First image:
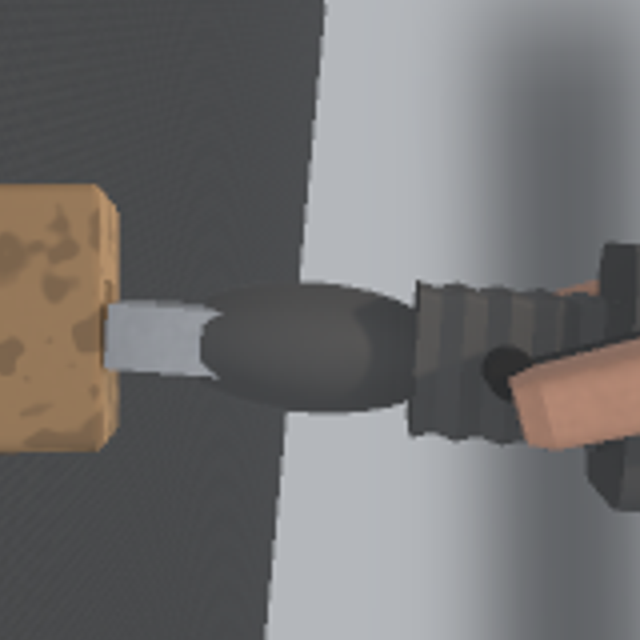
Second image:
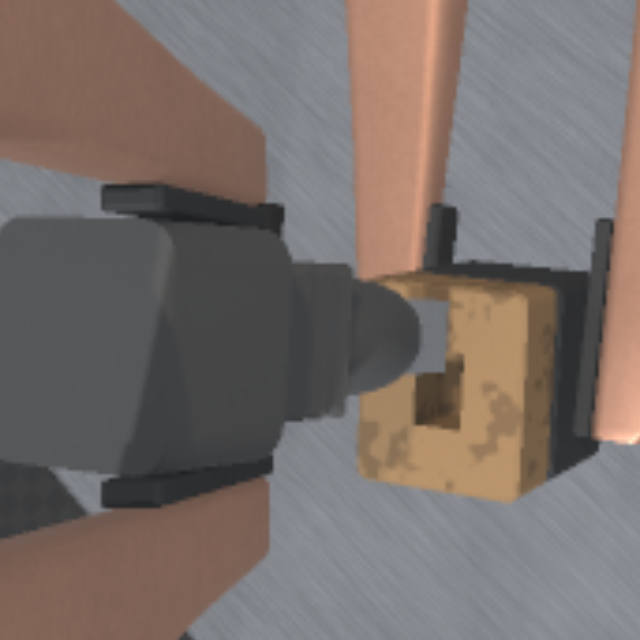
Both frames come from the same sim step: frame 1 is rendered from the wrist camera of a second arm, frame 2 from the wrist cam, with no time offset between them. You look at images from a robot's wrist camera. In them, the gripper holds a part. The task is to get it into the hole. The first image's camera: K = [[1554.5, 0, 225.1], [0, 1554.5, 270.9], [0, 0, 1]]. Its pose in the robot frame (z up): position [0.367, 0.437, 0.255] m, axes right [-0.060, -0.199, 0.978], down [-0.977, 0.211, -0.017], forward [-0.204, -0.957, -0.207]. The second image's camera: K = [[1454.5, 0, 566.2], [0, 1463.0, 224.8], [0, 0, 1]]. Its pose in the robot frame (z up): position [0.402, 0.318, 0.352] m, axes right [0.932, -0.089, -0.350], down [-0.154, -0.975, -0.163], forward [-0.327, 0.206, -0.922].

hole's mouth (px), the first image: (110, 317)
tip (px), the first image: (114, 332)
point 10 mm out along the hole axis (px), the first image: (249, 316)
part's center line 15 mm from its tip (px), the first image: (332, 348)
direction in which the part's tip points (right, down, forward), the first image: [-0.99, -0.07, 0.10]
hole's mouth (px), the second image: (438, 389)
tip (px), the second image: (428, 335)
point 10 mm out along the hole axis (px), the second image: (388, 406)
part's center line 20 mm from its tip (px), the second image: (304, 337)
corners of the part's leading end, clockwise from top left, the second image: (411, 298), (449, 300), (446, 371), (407, 369)
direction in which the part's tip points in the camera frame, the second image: [0.44, 0.06, 0.90]
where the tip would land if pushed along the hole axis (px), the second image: (431, 334)
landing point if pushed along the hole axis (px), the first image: (105, 332)
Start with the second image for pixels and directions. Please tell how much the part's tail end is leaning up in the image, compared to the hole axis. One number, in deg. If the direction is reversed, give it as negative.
7.3
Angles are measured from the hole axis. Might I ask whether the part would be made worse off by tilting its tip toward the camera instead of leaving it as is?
Yes
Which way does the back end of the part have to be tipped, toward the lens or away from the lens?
Toward the lens
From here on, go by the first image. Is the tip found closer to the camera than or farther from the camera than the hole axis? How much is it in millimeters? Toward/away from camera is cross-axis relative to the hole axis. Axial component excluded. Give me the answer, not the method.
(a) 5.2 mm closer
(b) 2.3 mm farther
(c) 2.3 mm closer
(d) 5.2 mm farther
a
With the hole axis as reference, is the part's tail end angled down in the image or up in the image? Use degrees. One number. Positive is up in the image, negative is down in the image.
-4.7
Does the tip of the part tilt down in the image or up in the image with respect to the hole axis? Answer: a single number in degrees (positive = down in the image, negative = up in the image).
-4.7
